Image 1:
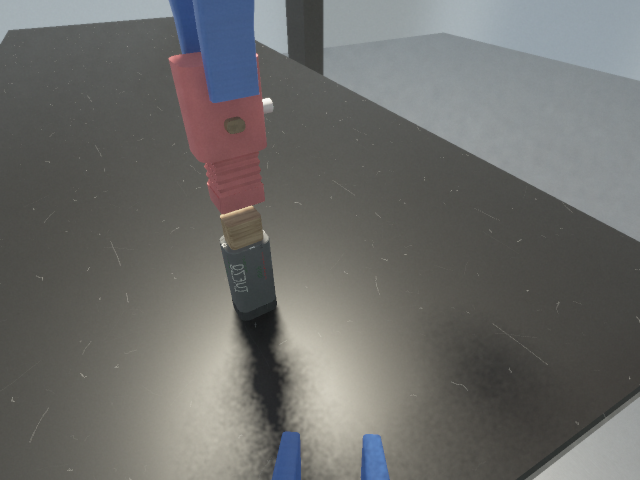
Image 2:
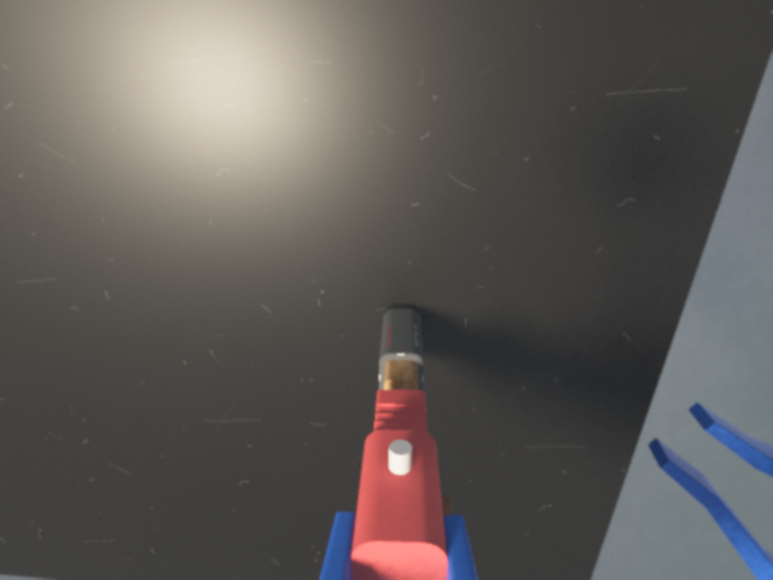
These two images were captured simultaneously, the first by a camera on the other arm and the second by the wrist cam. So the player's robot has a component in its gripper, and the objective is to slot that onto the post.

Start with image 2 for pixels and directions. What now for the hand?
It's lined up and straight, so slide it straight on.
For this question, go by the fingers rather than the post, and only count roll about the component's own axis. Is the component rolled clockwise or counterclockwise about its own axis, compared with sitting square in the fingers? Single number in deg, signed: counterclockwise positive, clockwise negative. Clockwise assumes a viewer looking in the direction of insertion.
0
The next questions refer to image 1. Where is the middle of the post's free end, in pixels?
(240,215)
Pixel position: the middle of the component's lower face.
(237,199)
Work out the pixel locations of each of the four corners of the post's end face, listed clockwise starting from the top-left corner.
(218,215), (251,204), (262,216), (228,228)
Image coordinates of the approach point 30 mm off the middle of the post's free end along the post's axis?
(233,171)
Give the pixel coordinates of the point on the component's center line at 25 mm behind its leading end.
(231,161)
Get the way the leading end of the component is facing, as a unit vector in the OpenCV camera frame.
[0.01, 0.78, 0.62]
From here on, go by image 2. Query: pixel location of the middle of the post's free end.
(401,399)
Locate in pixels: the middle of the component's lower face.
(400,415)
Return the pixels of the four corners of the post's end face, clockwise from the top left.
(384,379), (418,380), (417,419), (384,418)
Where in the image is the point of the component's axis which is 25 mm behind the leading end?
(400,455)
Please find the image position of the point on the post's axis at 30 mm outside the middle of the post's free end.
(400,444)
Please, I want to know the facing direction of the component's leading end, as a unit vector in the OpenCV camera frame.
[0.04, -0.36, 0.93]
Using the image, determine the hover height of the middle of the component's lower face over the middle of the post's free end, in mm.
11
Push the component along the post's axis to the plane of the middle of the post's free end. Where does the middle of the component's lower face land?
(401,399)
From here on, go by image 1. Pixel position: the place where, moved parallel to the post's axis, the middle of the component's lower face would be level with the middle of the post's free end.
(240,215)
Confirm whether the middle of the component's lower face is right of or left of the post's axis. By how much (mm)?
0 mm
